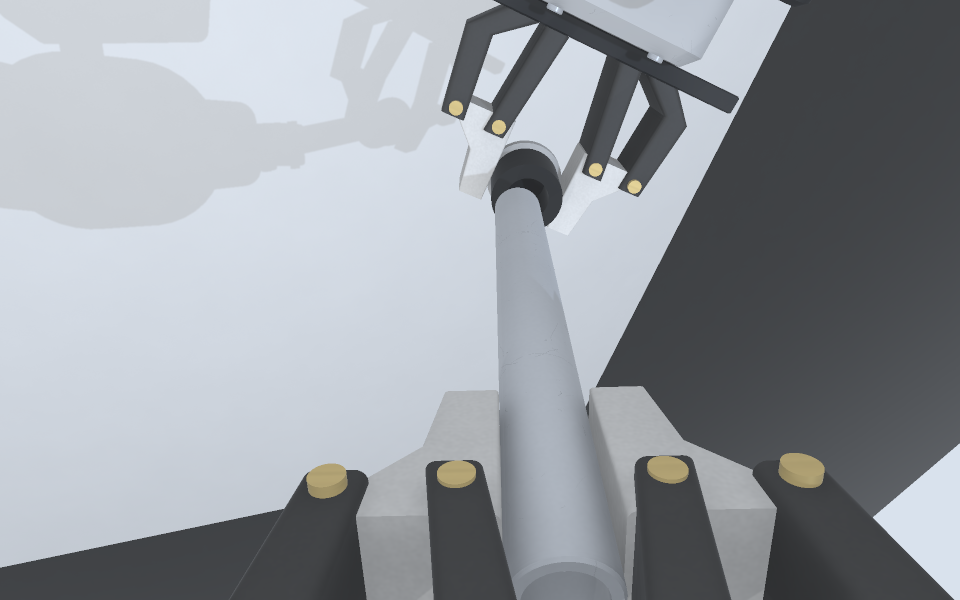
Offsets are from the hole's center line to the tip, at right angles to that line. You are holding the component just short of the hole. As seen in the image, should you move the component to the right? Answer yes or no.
Yes
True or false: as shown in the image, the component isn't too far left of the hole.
False
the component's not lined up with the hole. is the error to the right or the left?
to the left
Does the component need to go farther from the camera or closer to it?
Farther from the camera, by 2.5 mm.
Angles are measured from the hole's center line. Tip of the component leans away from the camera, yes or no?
Yes
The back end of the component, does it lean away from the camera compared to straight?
No
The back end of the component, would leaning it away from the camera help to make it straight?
Yes
